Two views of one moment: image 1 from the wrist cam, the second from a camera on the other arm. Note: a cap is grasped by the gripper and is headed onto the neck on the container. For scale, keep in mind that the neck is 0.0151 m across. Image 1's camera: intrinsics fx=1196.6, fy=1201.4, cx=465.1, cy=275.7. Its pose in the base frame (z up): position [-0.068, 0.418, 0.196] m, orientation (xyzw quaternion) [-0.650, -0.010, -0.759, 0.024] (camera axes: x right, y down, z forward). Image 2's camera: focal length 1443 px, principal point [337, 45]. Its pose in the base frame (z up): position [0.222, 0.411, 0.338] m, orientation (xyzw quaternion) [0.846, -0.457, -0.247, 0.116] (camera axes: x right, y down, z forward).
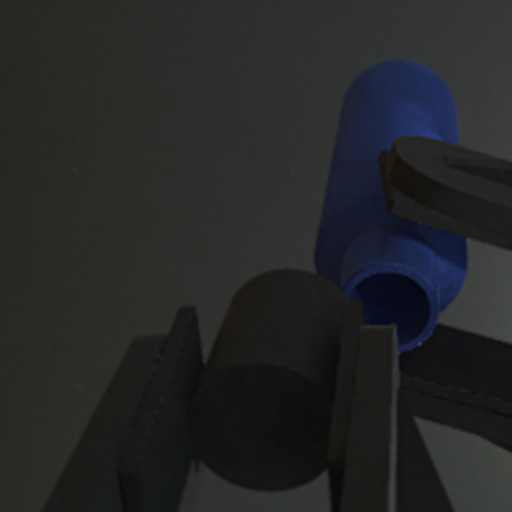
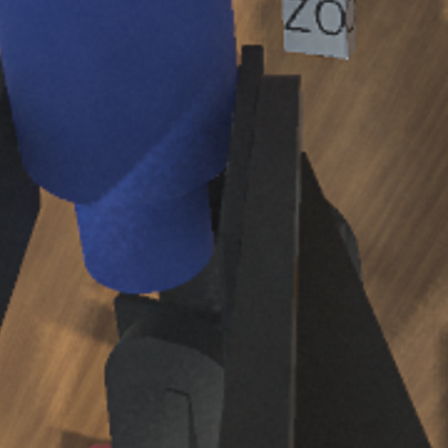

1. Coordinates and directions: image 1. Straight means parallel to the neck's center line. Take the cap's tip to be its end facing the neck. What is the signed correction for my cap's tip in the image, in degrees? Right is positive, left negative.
-2.8°
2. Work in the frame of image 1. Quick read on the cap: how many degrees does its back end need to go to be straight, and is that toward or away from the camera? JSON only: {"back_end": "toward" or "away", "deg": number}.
{"back_end": "toward", "deg": 1.8}
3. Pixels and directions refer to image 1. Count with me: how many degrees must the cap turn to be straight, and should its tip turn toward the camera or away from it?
1.8 degrees, away from the camera.
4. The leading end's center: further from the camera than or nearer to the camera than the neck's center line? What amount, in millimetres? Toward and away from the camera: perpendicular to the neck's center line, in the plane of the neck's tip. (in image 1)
4.5 mm further
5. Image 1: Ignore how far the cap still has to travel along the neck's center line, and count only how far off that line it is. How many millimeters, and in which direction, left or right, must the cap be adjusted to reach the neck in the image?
13.4 mm, right
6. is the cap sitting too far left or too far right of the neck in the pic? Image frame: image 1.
too far left
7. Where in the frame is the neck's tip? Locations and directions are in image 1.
[388, 310]
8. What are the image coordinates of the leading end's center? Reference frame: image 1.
[293, 327]
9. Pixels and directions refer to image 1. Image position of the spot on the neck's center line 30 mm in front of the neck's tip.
[382, 423]
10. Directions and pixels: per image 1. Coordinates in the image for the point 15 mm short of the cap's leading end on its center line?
[277, 383]
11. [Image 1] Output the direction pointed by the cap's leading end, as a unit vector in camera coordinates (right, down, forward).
[0.02, -0.46, 0.89]
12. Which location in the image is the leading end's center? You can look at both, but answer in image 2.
[218, 189]
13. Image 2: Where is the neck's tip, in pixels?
[149, 251]
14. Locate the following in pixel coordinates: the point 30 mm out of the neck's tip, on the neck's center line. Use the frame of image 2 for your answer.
[174, 431]
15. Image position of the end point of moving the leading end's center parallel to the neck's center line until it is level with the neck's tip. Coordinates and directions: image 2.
[218, 184]
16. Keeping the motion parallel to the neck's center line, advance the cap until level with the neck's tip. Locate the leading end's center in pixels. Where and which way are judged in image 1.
[293, 325]
